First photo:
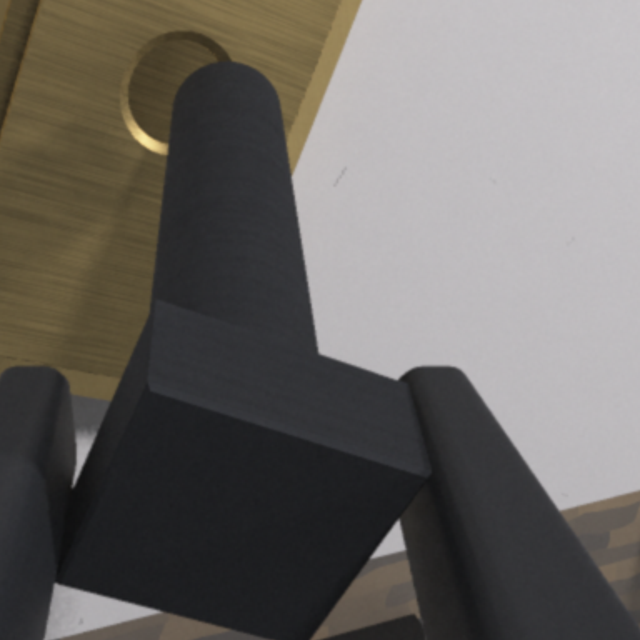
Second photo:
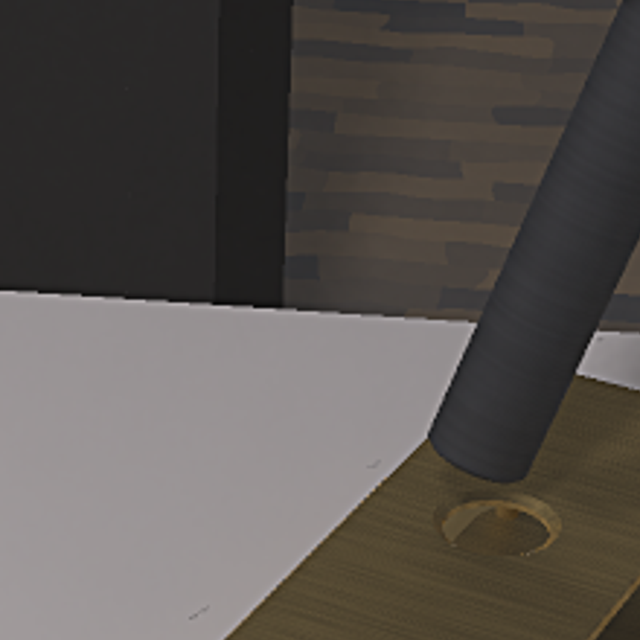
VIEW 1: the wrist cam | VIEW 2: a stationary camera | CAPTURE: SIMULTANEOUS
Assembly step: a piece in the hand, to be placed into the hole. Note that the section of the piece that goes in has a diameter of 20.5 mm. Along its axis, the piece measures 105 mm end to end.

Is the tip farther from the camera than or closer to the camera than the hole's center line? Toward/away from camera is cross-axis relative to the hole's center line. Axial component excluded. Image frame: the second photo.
Farther
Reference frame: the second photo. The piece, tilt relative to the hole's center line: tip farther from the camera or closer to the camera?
Closer
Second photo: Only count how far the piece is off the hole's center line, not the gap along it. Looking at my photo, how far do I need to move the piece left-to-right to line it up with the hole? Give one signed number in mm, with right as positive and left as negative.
+5 mm
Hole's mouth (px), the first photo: x=180, y=95
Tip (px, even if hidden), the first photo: x=226, y=112
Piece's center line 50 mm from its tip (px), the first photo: x=229, y=243
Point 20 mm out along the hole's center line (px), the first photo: x=213, y=117
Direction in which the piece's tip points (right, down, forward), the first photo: [0.00, -0.55, 0.83]
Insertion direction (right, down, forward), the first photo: [-0.33, -0.40, 0.85]
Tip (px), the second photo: x=475, y=459
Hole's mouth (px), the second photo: x=496, y=522
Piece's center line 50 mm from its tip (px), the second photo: x=586, y=217
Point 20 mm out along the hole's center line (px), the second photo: x=505, y=429
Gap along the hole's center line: 13 mm
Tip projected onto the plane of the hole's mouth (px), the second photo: x=470, y=517
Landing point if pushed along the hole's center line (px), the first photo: x=205, y=98
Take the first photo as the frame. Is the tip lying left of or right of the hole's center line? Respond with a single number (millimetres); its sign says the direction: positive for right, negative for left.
5
